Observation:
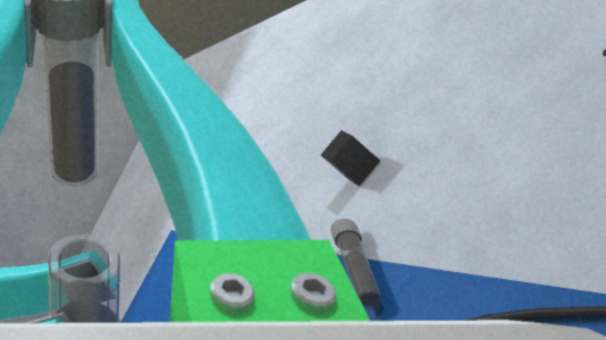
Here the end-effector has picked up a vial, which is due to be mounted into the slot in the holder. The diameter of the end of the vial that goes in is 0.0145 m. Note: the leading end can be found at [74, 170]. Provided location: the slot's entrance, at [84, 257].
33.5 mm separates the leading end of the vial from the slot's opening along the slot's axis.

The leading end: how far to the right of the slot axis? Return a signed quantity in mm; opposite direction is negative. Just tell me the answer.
-2.8
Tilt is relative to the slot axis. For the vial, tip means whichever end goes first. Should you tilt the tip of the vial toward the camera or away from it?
toward
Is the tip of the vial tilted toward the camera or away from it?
away
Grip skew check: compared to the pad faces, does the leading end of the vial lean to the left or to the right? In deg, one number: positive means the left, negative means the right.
-1
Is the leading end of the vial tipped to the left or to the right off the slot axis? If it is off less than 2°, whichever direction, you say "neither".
neither
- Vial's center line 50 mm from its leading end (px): [69, 33]
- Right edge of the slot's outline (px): [109, 257]
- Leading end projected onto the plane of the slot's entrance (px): [75, 257]
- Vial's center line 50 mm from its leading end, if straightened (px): [72, 16]
